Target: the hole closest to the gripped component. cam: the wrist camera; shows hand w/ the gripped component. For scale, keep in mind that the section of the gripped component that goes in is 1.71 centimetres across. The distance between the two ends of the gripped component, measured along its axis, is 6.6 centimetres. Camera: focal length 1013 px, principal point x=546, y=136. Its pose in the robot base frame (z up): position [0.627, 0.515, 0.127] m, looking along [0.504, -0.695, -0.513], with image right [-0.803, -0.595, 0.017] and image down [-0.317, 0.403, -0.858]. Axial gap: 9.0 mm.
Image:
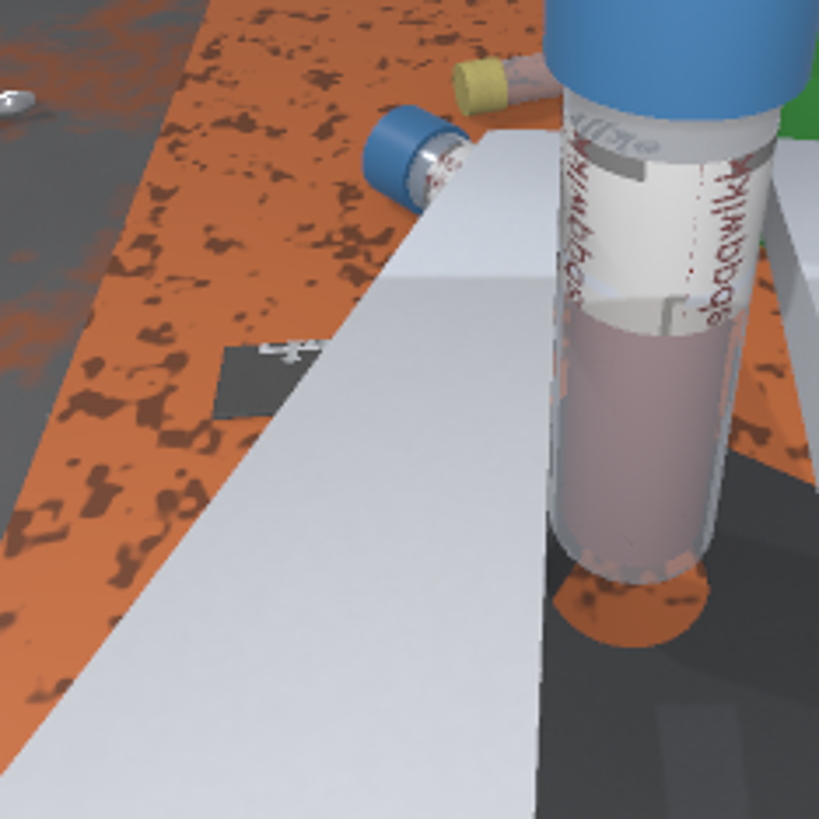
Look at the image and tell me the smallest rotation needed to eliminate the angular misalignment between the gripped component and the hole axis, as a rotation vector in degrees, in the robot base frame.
[0, 0, 0]
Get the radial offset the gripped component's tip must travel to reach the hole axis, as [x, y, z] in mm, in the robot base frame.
[0.1, -0.3, 0.0]
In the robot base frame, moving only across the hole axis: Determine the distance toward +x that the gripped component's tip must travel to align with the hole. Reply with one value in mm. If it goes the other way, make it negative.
+0.1
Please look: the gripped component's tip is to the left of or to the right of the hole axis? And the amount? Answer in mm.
0.0 mm
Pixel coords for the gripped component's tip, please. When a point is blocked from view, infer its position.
x=630, y=517
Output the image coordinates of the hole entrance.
x=626, y=569
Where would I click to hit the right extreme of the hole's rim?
x=709, y=581
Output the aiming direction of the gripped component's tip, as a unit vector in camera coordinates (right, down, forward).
[-0.02, 0.86, 0.51]
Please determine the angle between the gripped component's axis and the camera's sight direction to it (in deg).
39
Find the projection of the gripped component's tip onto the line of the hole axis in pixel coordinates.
x=631, y=514
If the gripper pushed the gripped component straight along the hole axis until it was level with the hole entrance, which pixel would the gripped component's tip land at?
x=625, y=572
